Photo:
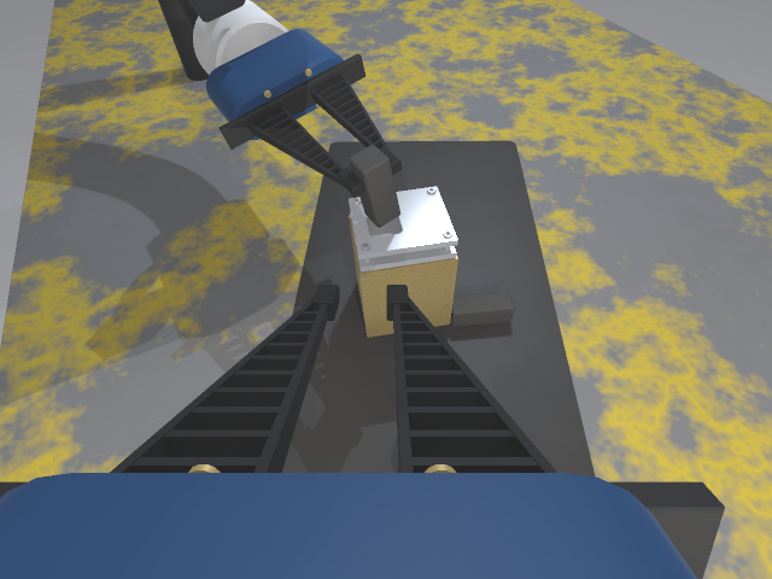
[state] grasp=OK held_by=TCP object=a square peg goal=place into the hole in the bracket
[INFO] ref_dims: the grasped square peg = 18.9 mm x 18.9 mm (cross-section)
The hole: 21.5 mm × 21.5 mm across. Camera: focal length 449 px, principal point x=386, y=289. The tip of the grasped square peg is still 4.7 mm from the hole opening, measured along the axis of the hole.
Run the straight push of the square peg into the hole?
No. Swing the square peg's tail end 8 deg right and 5 deg to the far side, pivoting on its tip. Twist it 23 deg clockwise, as seen from its tail end. Move the square peg 4.2 mm to the near side. Then push it straight in.
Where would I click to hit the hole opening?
x=384, y=223
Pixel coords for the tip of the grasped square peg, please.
x=383, y=214
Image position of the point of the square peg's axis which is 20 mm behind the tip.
x=377, y=193
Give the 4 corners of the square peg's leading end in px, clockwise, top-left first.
x=366, y=214, x=386, y=201, x=399, y=215, x=379, y=227
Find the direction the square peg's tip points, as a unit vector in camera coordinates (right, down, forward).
[0.17, 0.54, 0.82]
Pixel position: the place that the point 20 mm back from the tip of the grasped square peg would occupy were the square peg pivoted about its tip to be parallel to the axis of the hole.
x=381, y=190
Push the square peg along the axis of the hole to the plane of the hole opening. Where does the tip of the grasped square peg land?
x=383, y=219
